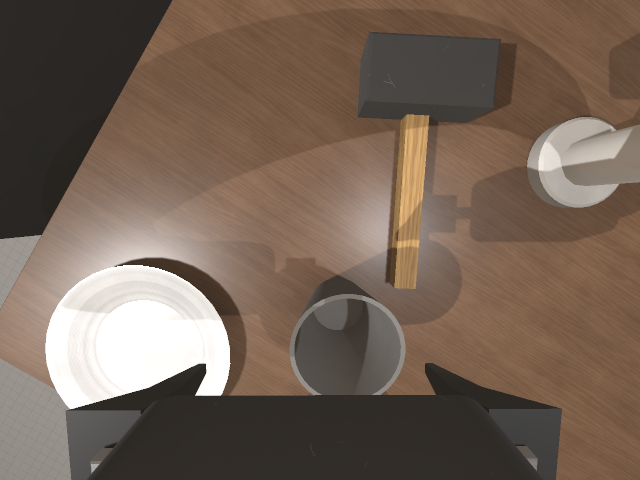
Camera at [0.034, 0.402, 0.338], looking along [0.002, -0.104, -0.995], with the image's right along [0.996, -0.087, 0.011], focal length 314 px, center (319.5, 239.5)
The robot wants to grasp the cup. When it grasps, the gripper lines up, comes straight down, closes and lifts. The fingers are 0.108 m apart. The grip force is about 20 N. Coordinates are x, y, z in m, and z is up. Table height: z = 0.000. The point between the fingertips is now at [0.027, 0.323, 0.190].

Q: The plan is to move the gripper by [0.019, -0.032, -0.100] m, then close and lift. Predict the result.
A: It's held firmly, and lifts cleanly.

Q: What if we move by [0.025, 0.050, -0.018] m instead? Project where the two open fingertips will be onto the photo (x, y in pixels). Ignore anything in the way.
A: [253, 257] and [454, 257]

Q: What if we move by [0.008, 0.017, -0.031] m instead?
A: [235, 313] and [419, 313]

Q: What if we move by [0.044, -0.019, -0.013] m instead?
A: [299, 382] and [498, 382]
